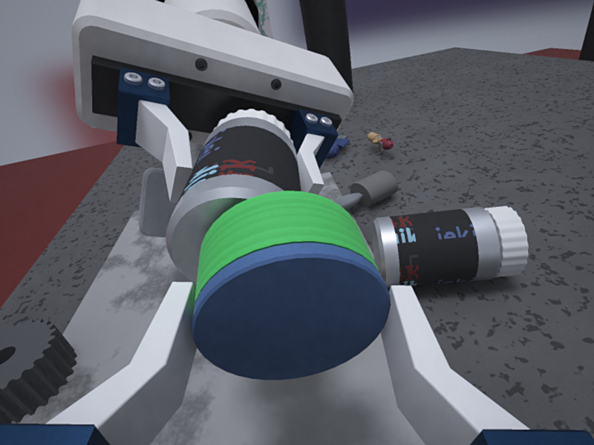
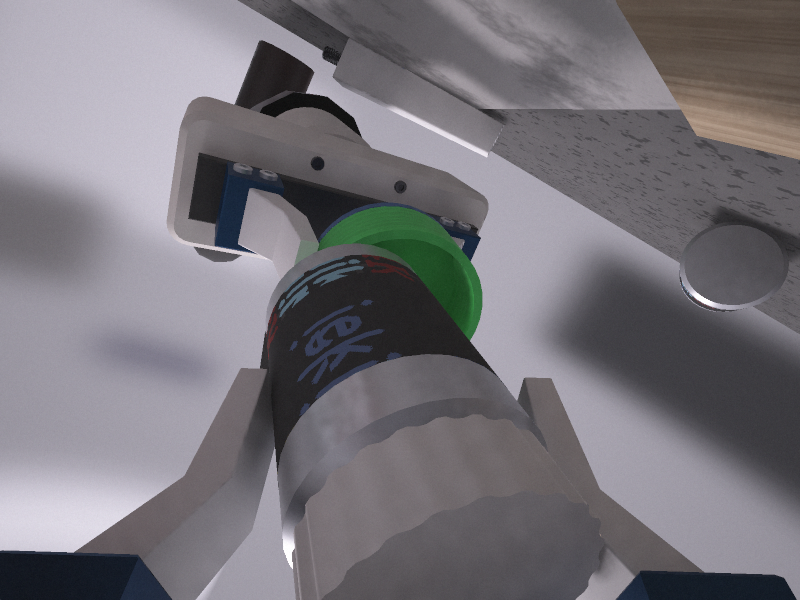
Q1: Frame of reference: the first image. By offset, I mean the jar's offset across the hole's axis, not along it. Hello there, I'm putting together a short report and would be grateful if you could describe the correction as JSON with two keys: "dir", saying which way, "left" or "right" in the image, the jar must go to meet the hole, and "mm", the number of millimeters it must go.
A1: {"dir": "right", "mm": 13.1}
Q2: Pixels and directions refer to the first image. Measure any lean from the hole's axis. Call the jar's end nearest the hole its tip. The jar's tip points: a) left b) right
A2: a
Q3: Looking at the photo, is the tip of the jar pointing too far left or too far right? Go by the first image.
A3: It's pointing too far left.
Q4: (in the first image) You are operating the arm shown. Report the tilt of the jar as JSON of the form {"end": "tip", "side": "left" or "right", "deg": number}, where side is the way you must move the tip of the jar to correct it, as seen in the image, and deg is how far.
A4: {"end": "tip", "side": "right", "deg": 5.9}
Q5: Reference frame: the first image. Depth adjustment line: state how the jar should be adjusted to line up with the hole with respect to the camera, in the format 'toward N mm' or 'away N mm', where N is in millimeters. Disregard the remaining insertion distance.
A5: away 2.9 mm
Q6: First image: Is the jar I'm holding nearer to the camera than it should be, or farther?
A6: It's nearer than it should be.
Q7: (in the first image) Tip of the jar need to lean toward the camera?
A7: No
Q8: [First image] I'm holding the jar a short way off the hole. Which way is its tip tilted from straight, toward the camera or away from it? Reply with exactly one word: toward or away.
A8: toward
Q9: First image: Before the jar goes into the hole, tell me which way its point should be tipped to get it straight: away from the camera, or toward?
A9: Away
